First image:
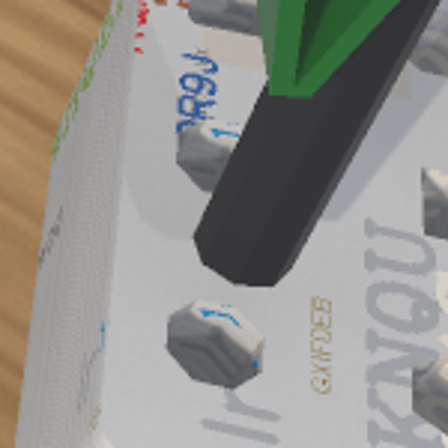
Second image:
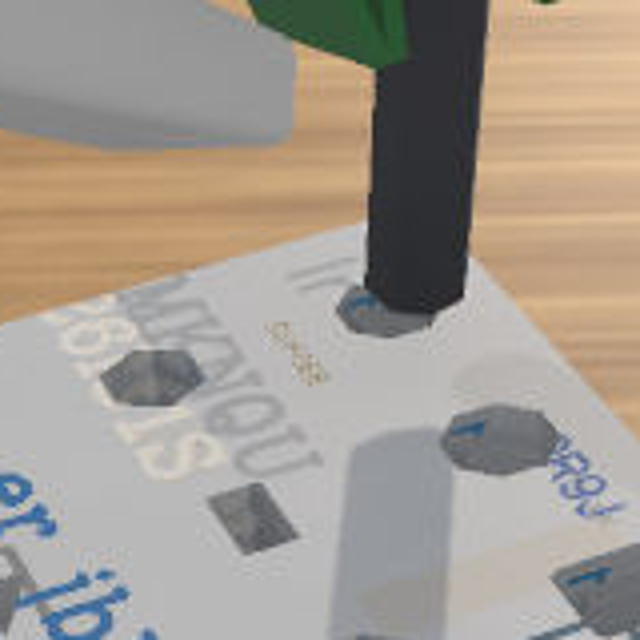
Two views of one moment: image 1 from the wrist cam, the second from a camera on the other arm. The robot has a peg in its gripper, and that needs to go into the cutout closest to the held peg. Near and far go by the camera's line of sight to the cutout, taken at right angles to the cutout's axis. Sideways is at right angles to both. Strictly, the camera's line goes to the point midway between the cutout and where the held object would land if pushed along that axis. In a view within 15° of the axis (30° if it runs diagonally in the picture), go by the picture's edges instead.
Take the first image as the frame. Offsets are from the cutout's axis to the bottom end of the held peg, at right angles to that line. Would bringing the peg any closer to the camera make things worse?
No
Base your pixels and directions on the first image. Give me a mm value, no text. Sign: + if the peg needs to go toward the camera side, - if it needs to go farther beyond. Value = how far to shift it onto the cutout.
6.4
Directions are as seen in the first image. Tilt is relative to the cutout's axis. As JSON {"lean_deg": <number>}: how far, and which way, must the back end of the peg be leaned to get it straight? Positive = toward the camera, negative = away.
{"lean_deg": 10}
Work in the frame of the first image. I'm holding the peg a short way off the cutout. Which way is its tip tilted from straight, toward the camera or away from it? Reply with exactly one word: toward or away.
toward
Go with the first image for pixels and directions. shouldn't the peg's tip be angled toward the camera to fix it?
no
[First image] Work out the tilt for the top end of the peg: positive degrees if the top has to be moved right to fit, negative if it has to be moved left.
+6°
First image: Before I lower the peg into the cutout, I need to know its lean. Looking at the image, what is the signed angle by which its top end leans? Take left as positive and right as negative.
6°
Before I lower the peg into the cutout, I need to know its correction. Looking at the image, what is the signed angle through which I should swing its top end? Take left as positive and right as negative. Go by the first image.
-6°
